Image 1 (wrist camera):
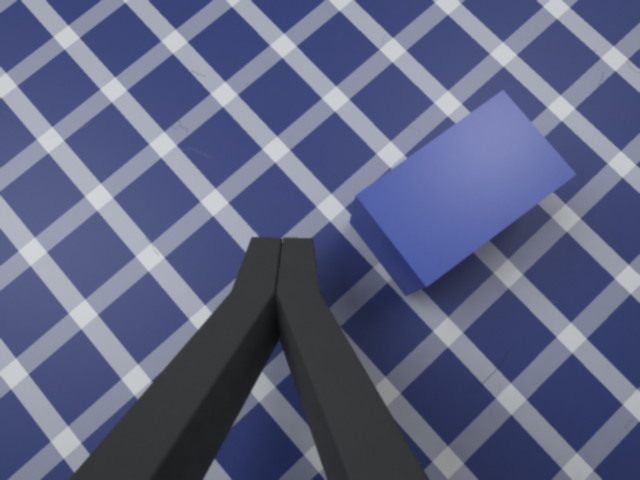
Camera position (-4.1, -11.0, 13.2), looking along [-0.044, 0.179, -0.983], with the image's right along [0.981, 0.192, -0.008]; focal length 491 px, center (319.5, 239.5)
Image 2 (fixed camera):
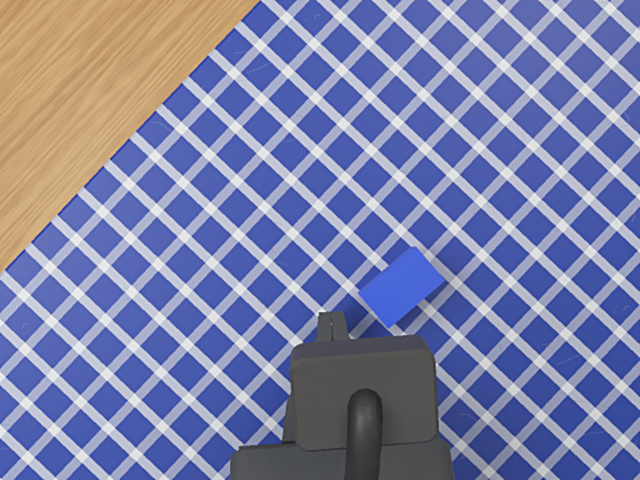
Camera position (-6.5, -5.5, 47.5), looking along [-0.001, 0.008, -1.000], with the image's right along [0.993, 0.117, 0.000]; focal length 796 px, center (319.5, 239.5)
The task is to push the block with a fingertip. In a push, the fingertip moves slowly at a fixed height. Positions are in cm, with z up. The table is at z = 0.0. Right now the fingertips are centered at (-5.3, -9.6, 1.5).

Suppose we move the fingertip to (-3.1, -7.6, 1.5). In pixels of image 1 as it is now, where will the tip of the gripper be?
(391, 200)

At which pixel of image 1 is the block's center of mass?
(450, 201)

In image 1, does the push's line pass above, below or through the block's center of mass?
Above it

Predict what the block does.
It slides, and turns clockwise by about 15° (seen from above).
